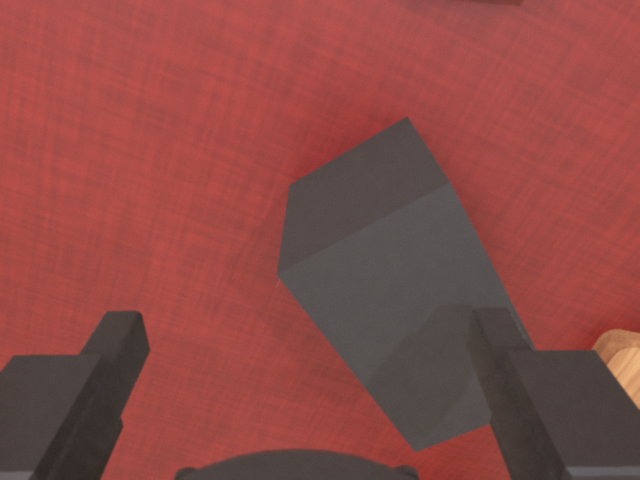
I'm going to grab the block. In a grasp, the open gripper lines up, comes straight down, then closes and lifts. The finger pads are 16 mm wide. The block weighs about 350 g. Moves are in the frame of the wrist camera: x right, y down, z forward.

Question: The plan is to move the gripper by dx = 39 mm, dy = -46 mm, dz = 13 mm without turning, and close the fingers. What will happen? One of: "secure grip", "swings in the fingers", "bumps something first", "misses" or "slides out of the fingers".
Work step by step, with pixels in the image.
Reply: Open fingertips: (286, 178) and (577, 175)
Their height above the table: 51 mm
Way in: clear.
The fingers overlap it by 20 mm from their tips.
They meet a corner or a slope.
That's too steep for friction to hold.
Answer: slides out of the fingers
